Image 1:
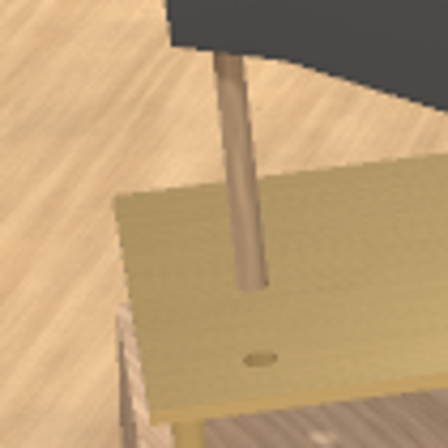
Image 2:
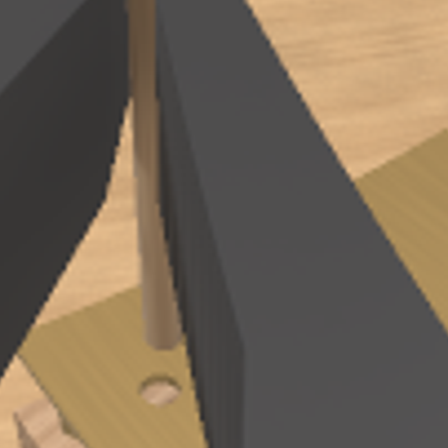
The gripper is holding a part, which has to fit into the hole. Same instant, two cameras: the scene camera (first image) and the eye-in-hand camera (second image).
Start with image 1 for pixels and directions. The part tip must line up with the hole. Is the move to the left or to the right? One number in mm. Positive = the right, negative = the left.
-0.1
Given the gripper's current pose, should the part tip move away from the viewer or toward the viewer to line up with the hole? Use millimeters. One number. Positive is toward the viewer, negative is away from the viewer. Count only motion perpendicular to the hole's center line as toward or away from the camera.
0.8
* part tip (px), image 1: (253, 285)
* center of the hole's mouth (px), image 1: (260, 359)
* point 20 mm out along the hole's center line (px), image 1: (247, 234)
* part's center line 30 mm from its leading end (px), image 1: (232, 95)
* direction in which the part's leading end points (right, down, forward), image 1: [0.11, 0.95, 0.28]
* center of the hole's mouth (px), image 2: (160, 389)
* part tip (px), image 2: (163, 337)
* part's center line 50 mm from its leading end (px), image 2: (151, 14)
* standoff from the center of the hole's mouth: 11.6 mm
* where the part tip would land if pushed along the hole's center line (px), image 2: (166, 387)
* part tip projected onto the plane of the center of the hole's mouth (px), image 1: (260, 357)
